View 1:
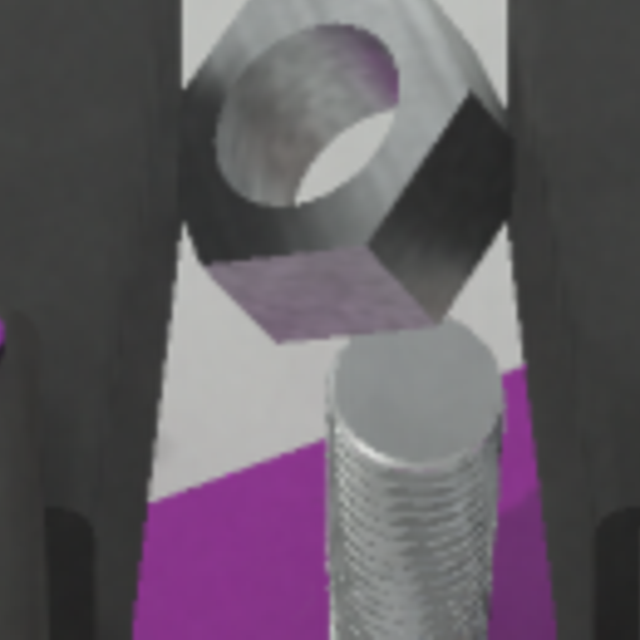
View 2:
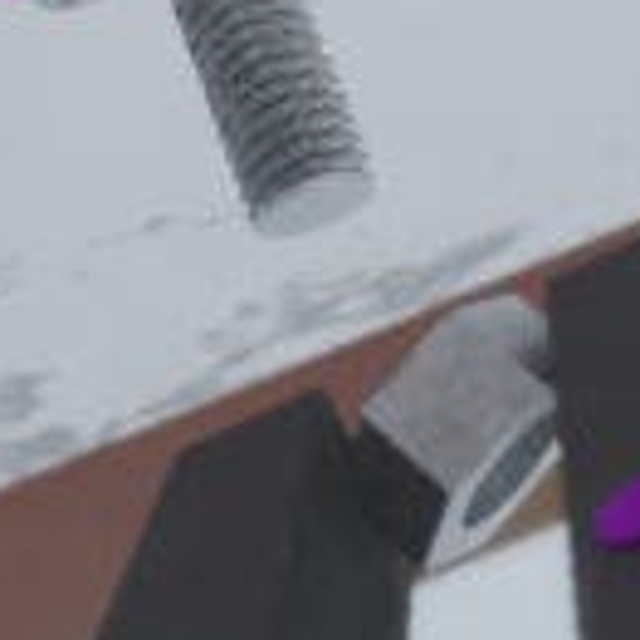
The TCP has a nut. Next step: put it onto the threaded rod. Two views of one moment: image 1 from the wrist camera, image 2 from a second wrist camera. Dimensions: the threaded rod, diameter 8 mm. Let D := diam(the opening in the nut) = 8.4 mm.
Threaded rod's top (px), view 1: (416, 385)
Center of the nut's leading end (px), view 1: (381, 197)
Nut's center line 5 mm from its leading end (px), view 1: (326, 135)
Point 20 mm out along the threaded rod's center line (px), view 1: (424, 119)
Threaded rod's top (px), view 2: (317, 209)
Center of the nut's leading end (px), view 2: (423, 389)
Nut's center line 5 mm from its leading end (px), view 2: (489, 447)
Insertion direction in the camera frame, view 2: [-0.37, -0.85, 0.38]
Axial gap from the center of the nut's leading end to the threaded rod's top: 11.5 mm
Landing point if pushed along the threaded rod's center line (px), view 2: (352, 204)
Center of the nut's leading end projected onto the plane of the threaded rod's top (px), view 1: (379, 344)
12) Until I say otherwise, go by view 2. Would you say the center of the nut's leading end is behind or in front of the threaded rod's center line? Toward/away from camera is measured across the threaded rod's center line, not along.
Behind
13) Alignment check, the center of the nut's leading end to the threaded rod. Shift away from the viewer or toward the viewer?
Toward
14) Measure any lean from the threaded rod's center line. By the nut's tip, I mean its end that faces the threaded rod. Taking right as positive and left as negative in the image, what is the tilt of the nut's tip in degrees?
-26°
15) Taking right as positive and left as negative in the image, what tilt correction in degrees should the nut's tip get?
26°
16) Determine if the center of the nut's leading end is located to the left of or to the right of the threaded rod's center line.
Right
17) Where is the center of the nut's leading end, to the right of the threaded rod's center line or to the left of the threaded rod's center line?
Right
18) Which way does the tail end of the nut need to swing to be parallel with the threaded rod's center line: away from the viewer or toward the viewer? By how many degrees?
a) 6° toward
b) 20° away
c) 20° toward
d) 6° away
d
